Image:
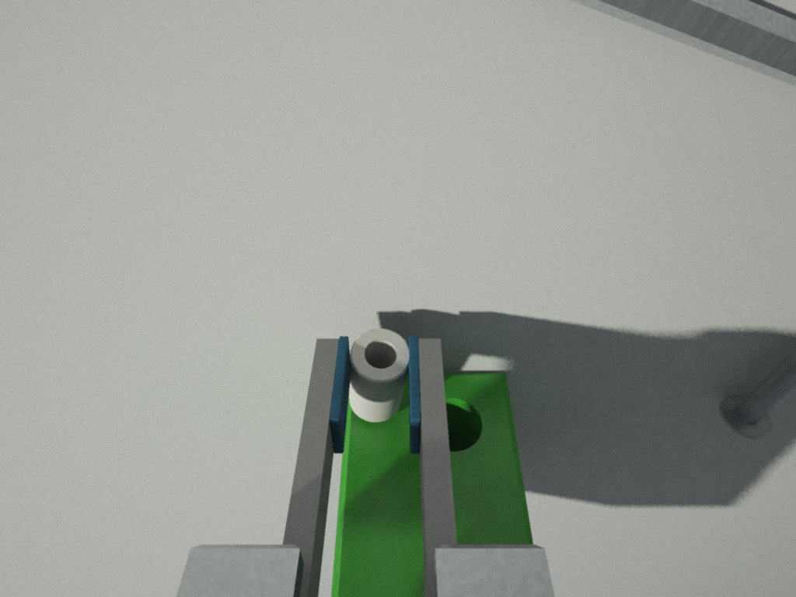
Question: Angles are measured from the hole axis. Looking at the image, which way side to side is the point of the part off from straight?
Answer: Left
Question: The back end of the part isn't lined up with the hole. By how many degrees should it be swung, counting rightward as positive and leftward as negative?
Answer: -5°
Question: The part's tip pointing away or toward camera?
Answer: away
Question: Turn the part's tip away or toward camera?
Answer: toward
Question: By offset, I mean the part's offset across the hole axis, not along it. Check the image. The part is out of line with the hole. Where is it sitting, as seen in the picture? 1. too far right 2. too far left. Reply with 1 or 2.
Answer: 2
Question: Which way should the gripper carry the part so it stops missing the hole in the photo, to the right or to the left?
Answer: It should carry it to the right.
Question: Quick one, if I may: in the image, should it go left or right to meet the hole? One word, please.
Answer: right
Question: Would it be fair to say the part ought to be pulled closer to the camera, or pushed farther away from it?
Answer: pulled
